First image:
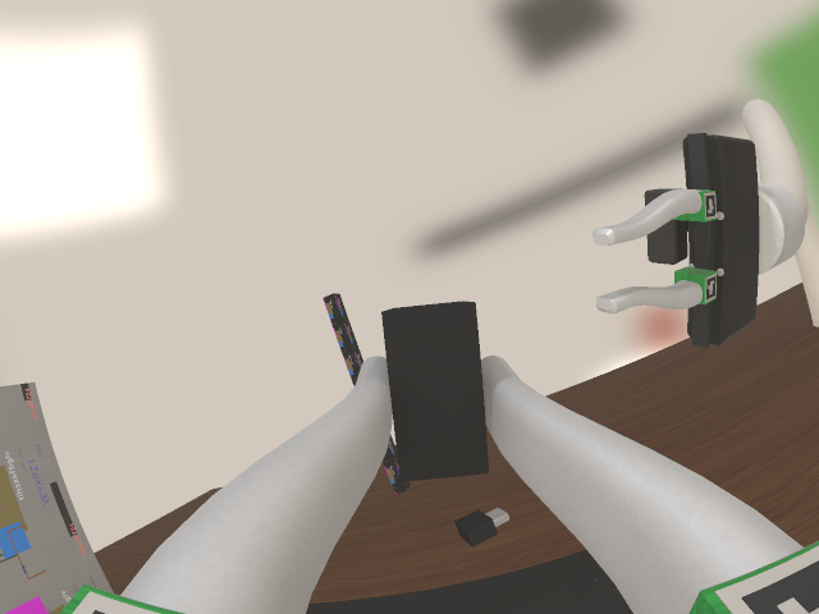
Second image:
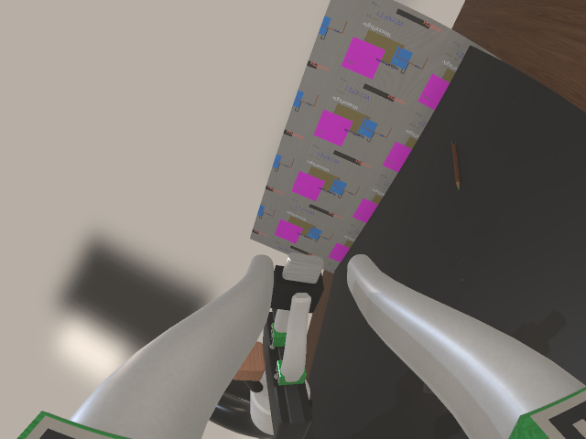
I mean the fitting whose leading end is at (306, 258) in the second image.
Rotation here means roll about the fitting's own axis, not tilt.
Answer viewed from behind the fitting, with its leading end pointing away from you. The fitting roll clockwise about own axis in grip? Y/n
no
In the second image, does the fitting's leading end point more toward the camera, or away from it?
toward
